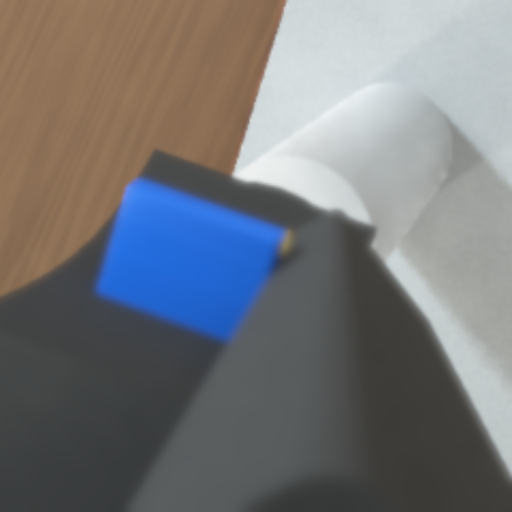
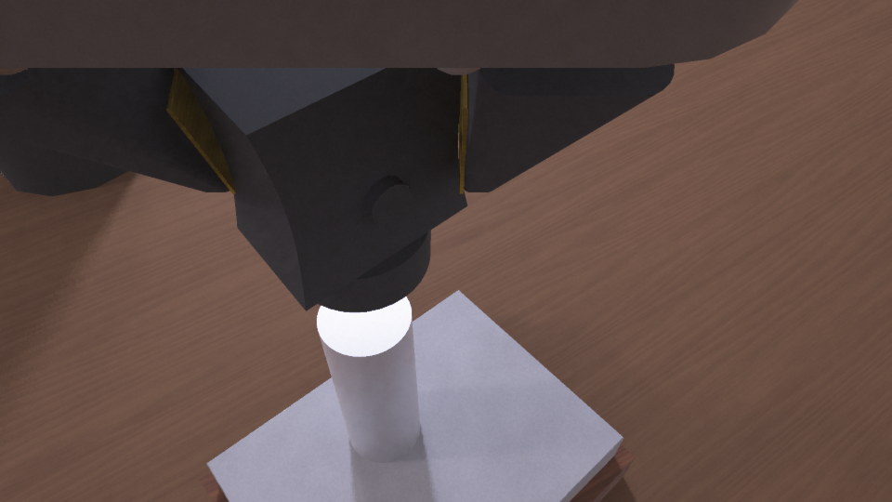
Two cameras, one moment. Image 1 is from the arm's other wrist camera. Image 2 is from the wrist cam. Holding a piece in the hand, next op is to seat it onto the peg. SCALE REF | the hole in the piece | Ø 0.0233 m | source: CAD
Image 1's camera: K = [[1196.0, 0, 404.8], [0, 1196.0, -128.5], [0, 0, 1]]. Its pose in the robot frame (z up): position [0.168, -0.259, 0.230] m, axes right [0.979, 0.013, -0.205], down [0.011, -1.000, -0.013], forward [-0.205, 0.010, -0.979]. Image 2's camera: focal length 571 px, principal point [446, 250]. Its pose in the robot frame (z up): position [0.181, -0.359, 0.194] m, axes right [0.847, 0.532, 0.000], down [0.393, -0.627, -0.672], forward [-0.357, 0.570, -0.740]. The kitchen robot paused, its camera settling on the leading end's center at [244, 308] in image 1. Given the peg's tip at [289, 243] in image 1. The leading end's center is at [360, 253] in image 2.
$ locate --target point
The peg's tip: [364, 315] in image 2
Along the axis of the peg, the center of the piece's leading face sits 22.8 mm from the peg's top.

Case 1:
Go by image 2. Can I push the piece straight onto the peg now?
Not yet. Tilt the piece's tail end 6 deg away from the camera, pivoting on its leading end. Move the piece 1.5 mm left and 1.6 mm away from the camera. Then push it straight on.
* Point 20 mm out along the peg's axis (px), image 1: [234, 297]
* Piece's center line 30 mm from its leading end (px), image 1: [144, 465]
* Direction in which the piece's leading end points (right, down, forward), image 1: [0.14, -0.06, 0.99]
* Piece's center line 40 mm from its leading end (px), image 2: [333, 85]
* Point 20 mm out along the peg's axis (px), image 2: [354, 257]
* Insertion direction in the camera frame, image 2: [0.00, 0.67, 0.74]
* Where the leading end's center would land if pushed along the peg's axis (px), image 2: [371, 320]
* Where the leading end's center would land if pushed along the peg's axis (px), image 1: [306, 245]
